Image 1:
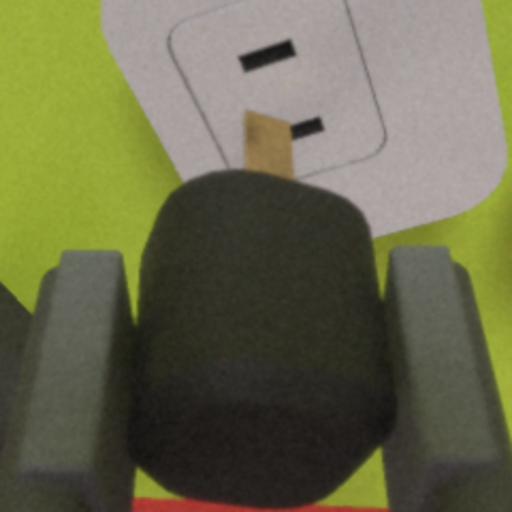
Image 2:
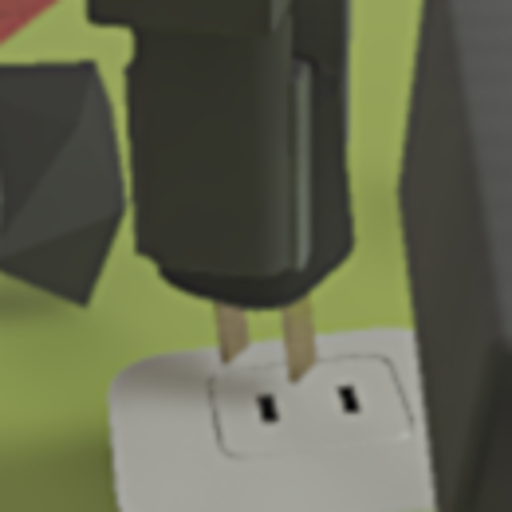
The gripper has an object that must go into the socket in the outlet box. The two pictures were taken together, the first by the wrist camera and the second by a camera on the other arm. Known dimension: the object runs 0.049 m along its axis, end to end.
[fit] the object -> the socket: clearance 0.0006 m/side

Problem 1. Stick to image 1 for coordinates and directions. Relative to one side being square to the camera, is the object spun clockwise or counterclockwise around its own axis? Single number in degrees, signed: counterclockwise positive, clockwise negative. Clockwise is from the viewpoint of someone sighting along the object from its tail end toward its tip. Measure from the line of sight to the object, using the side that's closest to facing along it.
-22
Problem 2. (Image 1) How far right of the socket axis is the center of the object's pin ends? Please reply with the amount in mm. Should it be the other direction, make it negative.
-5.0
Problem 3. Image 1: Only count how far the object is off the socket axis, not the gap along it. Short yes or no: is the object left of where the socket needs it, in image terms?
Yes
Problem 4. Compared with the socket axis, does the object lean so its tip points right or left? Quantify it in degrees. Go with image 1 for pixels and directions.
1 degree left
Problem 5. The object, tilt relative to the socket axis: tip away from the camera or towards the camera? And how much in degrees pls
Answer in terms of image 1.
3 degrees towards
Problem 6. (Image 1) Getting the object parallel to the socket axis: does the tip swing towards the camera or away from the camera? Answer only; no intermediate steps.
Away
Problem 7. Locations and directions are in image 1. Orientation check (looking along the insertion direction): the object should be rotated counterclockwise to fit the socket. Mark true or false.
True
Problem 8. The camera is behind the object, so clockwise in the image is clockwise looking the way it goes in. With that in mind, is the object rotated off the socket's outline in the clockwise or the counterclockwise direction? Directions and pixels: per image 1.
It's rotated off in the clockwise direction.
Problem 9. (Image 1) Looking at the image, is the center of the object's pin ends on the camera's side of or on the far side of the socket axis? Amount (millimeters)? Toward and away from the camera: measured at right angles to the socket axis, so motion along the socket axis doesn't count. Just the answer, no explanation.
6.8 mm to the far side
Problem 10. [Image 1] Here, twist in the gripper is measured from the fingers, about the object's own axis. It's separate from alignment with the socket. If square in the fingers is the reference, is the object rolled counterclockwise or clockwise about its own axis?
Clockwise
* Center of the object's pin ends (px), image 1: (249, 152)
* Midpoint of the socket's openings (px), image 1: (283, 95)
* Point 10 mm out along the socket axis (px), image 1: (286, 140)
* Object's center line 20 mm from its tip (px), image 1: (254, 257)
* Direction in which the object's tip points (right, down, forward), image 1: [-0.05, -0.80, 0.59]
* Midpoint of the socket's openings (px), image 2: (308, 403)
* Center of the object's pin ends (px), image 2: (269, 365)
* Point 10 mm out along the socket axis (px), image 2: (306, 348)
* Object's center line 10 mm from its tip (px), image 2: (262, 310)
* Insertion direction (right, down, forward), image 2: [0.05, 0.90, 0.42]
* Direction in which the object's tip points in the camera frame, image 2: [0.10, 0.90, 0.42]
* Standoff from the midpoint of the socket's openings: 3.4 mm
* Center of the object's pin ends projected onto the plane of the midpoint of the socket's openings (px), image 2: (270, 383)
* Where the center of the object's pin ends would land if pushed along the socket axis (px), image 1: (249, 137)
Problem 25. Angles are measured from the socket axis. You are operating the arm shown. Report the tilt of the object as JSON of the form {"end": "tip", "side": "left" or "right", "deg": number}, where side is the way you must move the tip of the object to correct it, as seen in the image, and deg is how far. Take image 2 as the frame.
{"end": "tip", "side": "left", "deg": 3}
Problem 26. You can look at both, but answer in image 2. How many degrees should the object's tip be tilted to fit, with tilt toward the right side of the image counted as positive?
-3°
